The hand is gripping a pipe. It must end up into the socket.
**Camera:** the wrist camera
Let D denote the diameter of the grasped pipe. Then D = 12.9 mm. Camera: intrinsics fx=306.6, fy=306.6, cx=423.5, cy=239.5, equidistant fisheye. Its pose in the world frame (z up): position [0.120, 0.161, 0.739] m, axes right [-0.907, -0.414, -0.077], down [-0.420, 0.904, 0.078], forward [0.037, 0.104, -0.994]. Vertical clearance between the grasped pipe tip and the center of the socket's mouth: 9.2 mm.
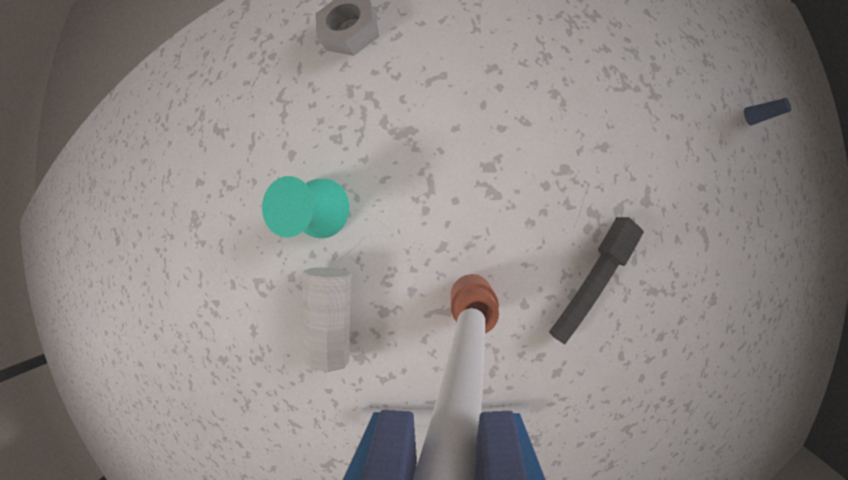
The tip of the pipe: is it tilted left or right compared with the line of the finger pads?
right
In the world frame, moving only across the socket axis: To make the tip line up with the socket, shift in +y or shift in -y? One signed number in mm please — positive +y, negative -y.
-1.4
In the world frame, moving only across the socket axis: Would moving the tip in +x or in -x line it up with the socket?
-x
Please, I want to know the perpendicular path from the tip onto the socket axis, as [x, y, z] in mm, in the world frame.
[-3.4, -1.4, 0.0]
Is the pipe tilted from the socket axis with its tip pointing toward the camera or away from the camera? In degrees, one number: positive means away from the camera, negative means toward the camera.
-1
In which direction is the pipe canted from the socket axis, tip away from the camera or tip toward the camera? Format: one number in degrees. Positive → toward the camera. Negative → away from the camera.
1
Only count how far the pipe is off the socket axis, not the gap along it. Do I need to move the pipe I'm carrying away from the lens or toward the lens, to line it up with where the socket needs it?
I need to move it away from the lens.
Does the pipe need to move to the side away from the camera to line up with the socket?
Yes
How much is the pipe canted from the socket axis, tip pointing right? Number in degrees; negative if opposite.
8
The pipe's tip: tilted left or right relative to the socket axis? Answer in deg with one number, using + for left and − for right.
-8
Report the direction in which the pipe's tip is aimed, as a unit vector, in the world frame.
[-0.09, -0.10, -0.99]
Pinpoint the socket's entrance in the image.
(477, 315)
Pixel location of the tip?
(471, 321)
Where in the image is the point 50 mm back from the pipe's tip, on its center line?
(462, 381)
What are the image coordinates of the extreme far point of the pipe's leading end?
(474, 333)
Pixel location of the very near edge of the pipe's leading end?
(468, 308)
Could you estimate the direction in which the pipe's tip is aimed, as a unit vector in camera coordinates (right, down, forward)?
[0.20, -0.13, 0.97]
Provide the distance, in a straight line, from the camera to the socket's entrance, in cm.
15.4 cm
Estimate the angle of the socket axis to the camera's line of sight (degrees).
19°
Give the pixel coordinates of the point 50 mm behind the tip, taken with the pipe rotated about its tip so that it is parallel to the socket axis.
(482, 374)
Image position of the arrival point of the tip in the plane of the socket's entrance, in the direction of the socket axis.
(470, 315)
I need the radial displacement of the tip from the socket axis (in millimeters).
3.7 mm
